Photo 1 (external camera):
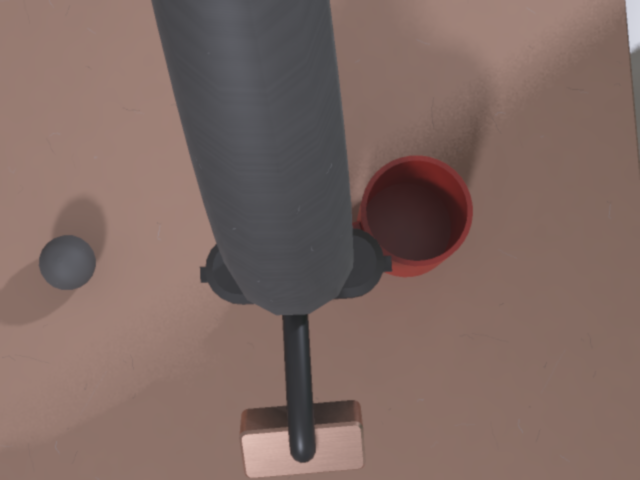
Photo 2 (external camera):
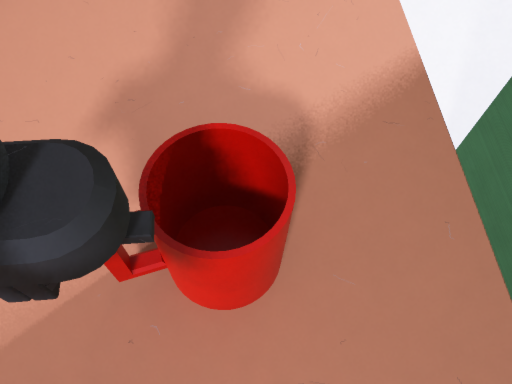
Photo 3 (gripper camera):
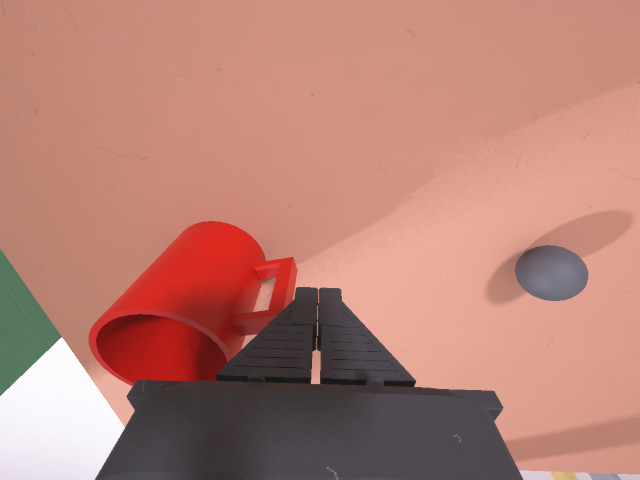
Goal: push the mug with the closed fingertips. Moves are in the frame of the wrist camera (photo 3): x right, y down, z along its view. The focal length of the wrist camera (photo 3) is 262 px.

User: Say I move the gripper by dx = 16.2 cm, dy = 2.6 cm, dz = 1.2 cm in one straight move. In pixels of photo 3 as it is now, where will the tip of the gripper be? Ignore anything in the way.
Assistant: [630, 344]

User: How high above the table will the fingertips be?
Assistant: 8.0 cm

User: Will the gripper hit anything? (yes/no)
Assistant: no

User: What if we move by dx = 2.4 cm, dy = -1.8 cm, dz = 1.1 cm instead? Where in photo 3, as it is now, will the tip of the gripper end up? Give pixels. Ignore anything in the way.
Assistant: [364, 261]

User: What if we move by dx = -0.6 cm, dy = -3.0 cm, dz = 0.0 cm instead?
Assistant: [304, 237]

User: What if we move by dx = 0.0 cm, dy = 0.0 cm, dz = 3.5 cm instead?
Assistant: [318, 287]

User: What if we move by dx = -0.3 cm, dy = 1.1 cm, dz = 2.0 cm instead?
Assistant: [312, 311]

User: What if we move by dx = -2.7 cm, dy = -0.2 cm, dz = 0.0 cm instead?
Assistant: [260, 296]

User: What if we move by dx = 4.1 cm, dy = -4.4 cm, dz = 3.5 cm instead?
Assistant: [385, 215]

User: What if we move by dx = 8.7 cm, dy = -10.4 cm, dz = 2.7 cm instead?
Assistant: [470, 110]

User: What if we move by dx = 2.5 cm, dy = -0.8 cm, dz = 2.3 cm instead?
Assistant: [362, 276]
